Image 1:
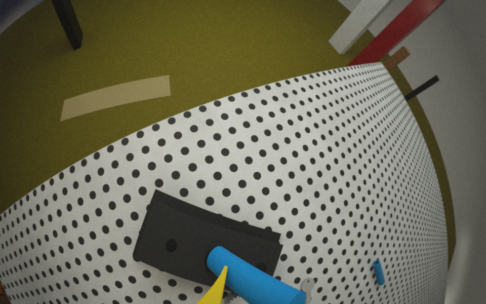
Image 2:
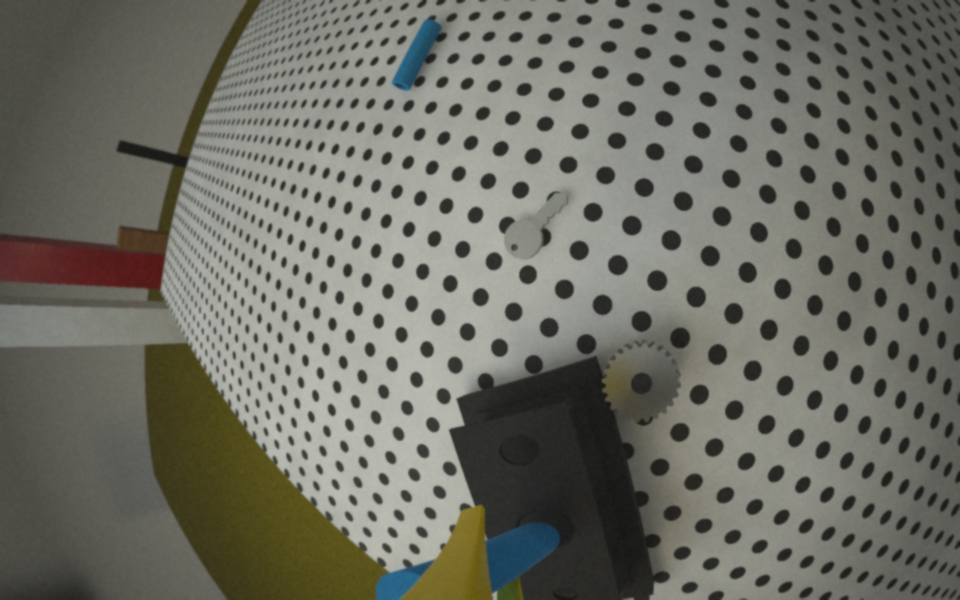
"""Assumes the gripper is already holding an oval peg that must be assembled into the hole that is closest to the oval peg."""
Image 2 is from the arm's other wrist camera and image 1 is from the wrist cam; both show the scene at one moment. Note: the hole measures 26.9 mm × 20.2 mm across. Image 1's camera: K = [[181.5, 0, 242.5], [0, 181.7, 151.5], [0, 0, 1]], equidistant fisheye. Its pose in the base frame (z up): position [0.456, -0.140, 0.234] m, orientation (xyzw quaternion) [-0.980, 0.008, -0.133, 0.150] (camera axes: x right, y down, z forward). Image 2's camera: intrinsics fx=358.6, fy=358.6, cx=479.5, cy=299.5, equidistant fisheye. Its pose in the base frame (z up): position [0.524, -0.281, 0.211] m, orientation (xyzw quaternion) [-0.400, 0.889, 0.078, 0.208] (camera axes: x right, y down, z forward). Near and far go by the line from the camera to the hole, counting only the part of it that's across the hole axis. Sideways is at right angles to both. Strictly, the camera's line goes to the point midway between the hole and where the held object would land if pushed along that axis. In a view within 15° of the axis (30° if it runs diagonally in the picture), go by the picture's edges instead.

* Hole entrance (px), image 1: (216, 261)
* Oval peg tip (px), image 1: (216, 258)
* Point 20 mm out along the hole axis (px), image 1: (219, 268)
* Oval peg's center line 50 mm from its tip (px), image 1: (251, 284)
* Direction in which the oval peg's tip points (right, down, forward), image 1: [-0.56, 0.12, 0.82]
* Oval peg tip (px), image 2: (534, 539)
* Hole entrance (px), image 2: (544, 530)
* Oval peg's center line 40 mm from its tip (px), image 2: (493, 562)
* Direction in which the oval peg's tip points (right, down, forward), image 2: [0.49, 0.37, 0.79]
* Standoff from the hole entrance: 4.7 mm
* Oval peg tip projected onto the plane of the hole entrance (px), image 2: (537, 534)
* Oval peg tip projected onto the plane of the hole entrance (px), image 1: (215, 257)

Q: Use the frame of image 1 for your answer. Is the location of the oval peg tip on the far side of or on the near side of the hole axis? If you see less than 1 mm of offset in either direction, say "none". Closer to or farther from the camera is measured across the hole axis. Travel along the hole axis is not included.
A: Near side

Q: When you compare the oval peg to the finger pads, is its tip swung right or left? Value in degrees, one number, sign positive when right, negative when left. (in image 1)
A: -31.2

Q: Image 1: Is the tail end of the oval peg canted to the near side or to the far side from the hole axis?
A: Far side

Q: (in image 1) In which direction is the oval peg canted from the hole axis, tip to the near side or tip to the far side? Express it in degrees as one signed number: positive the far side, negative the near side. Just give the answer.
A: -15.2

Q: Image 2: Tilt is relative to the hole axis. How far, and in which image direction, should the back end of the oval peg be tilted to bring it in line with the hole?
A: 11.8° to the right

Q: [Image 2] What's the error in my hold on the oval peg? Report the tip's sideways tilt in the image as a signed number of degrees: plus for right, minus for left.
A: 11.8°
